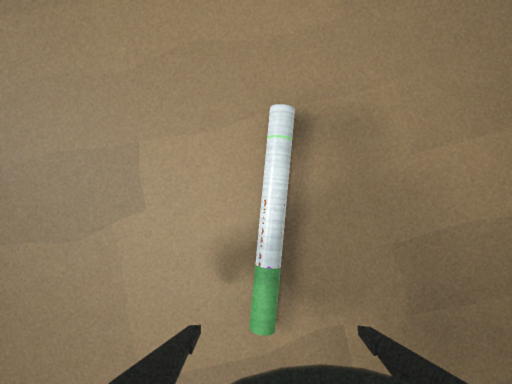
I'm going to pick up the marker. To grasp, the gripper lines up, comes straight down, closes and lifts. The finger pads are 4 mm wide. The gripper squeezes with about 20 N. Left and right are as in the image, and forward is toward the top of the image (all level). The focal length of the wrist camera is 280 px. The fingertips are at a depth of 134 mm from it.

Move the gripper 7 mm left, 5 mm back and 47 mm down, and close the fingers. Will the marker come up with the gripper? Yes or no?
Yes

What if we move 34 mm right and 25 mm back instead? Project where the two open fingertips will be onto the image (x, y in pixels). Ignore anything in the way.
[271, 381] and [429, 383]

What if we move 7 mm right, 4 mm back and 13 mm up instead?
[211, 351] and [386, 353]

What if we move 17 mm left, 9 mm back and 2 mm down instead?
[167, 345] and [322, 346]

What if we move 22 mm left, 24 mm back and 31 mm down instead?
[174, 345] and [302, 346]

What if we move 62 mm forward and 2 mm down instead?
[202, 199] and [354, 199]

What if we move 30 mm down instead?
[211, 305] and [338, 305]

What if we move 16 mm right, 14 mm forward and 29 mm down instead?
[238, 282] and [367, 282]
